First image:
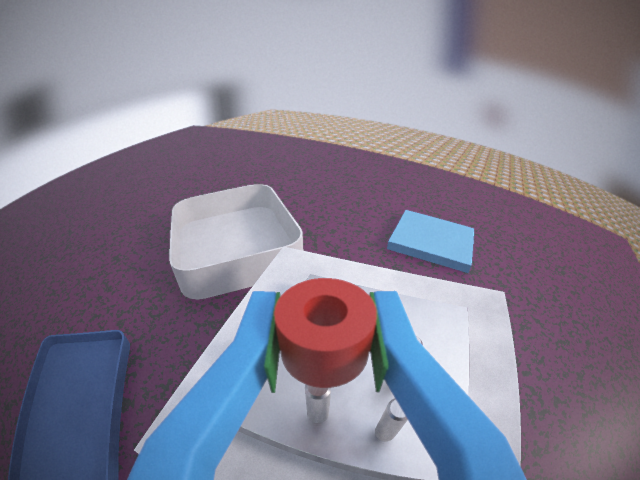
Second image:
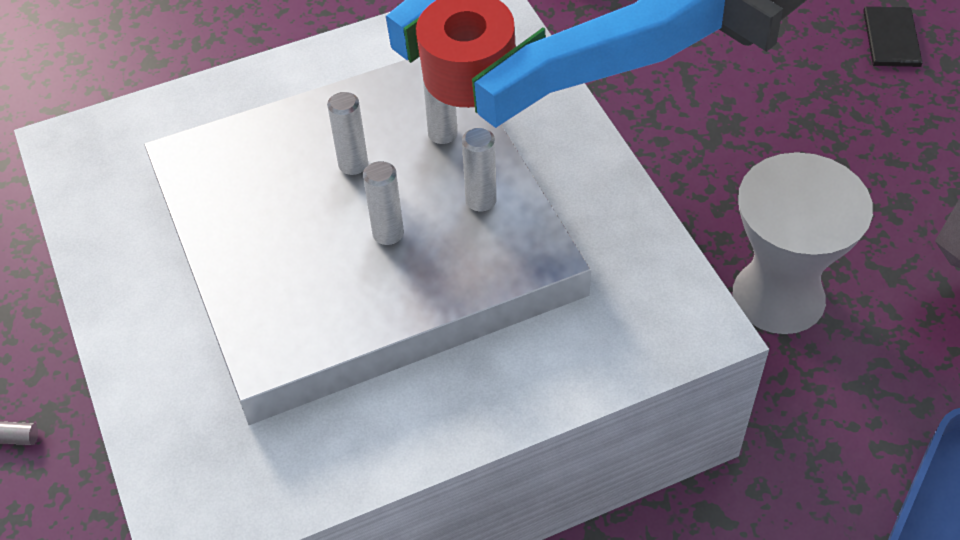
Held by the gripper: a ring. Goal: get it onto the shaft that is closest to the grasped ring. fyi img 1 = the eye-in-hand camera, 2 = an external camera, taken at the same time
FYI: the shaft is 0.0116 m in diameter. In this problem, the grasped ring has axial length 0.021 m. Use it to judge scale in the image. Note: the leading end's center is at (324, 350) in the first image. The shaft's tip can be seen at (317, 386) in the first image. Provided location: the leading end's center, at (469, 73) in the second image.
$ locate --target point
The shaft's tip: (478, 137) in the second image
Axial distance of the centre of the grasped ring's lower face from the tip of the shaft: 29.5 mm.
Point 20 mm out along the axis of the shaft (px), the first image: (317, 364)
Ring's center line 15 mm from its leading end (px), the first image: (325, 323)
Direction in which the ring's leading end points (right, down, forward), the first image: [0.00, 0.85, 0.52]
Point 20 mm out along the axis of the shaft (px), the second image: (476, 96)
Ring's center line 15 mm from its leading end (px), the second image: (466, 40)
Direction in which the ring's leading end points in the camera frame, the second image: [0.06, 0.57, 0.82]
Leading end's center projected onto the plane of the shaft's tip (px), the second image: (472, 133)
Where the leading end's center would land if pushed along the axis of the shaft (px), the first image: (323, 386)
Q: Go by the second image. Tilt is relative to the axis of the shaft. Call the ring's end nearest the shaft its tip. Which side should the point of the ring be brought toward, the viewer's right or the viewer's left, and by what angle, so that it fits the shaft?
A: The viewer's left, 2°
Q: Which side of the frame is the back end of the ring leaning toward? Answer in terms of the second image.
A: Left
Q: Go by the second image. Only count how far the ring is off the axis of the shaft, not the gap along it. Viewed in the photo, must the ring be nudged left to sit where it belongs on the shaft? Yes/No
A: No
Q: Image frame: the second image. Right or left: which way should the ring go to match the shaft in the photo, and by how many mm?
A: Right, 1.8 mm
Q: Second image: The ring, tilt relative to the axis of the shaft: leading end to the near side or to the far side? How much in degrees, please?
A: 2 degrees to the far side
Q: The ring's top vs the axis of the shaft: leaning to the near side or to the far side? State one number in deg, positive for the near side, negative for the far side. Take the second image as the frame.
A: 2
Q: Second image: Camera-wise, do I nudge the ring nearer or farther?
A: nearer
